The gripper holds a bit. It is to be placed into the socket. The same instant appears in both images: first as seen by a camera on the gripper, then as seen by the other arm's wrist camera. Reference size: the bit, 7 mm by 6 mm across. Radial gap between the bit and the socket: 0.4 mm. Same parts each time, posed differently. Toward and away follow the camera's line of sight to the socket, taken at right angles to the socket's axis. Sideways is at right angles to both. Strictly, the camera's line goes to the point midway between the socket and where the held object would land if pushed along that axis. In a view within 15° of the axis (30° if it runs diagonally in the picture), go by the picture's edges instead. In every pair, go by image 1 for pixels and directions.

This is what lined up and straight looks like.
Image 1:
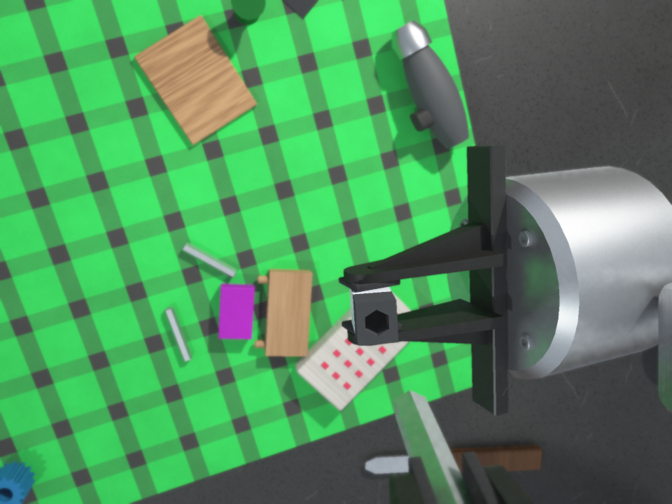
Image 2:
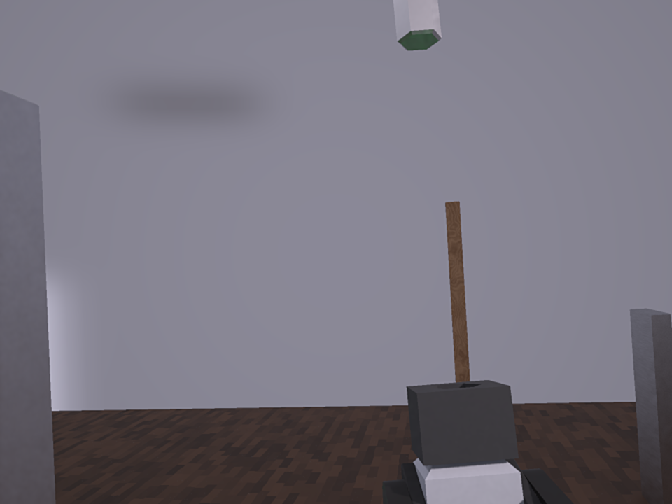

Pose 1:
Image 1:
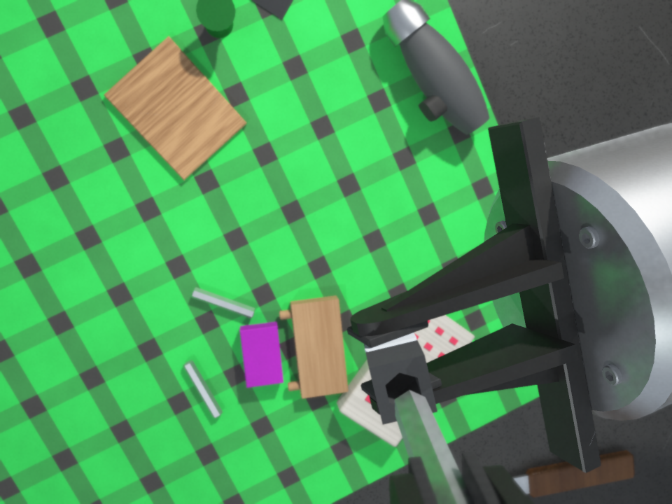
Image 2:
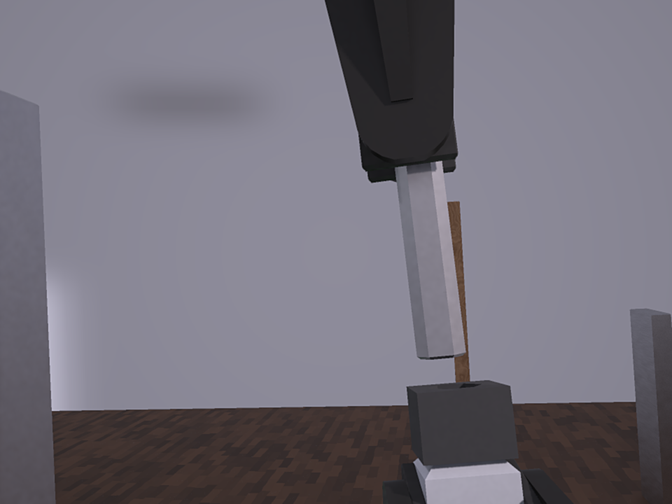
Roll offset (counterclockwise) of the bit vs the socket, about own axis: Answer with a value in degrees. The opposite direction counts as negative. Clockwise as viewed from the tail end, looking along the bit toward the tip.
-10
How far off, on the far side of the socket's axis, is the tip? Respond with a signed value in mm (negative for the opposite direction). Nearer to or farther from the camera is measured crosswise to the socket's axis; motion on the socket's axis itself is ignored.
1.6
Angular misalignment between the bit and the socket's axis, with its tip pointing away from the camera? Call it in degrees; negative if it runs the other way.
-2
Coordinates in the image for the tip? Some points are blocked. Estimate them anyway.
x=409, y=405
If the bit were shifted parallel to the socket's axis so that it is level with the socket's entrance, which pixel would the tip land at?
x=406, y=396
